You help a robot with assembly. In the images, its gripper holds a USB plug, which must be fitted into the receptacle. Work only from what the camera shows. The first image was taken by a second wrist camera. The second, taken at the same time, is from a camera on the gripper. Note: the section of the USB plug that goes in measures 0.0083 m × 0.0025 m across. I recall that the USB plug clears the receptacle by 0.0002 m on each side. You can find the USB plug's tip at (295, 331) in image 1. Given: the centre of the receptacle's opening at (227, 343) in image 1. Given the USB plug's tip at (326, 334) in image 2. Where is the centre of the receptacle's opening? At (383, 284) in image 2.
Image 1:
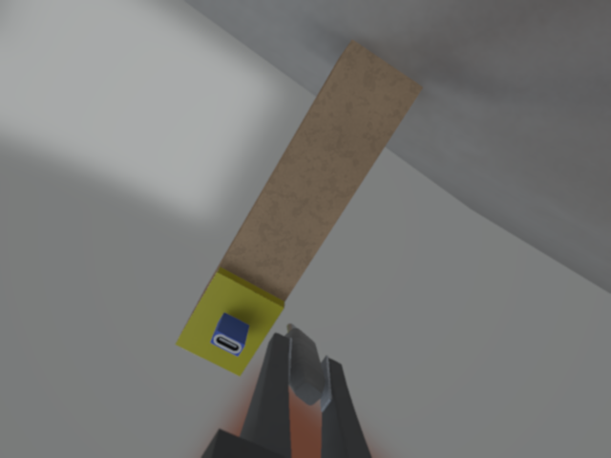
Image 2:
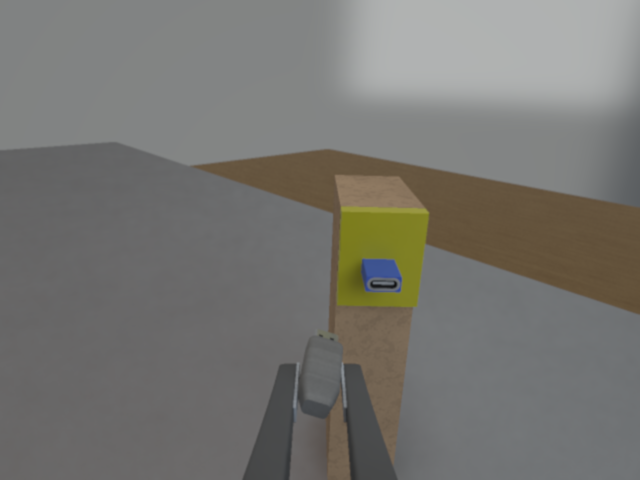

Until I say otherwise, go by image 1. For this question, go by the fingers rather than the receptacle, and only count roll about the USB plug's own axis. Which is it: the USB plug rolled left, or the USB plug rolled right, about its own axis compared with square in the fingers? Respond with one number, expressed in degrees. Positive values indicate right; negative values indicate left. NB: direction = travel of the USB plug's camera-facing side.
17
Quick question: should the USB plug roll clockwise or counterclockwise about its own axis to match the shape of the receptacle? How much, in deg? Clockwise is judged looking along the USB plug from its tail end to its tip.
Counterclockwise, 15°
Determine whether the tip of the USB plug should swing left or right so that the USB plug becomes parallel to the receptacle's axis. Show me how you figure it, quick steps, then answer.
Tip at (295, 331)
30 mm back along its center line: (307, 389)
If it were straight, that would be at (295, 388)
The difference has a component of 12.4 px right
At about 3.65 px/mm, that's 12.4 / 3.65 = 3.4 mm
Its tail end leans asin(3.4 / 30) = 7° that way, so its tip points left
Final answer: Right
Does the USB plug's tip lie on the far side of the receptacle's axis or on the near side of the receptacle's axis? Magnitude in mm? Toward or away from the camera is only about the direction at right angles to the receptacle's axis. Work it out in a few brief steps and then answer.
Image 1: tip at (295, 331), receptacle at (227, 343)
Image 2: tip at (326, 334), receptacle at (383, 284)
Let g be the gap along the axis, d the offset away from image 1's camera, and s the offset to the right in image 1
s ≈ 22.7 mm
In image 1 it looks -9.9 mm out along the axis: 0.55 g + 0.83 d - 0.12 s = -9.9
In image 2 it looks 9.9 mm out along the axis: 0.48 g - 0.88 d = 9.9
Solving: g = 2.2 mm, d = -10.1 mm
Final answer: Near side, 10.1 mm
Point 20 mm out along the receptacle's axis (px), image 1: (216, 380)
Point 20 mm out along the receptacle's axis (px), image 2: (394, 318)
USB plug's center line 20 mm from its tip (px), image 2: (320, 376)
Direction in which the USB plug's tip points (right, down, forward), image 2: [0.10, -0.40, 0.91]
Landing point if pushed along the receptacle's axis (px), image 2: (326, 330)
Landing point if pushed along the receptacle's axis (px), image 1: (296, 328)
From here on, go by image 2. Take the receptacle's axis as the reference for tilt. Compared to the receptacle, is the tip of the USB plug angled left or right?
Right.
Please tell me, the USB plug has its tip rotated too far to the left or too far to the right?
Too far to the right.
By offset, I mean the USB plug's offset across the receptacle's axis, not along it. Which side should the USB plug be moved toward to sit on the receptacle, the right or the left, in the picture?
right
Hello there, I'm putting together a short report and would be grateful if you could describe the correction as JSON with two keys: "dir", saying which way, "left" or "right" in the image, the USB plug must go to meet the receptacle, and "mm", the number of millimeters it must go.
{"dir": "right", "mm": 20.7}
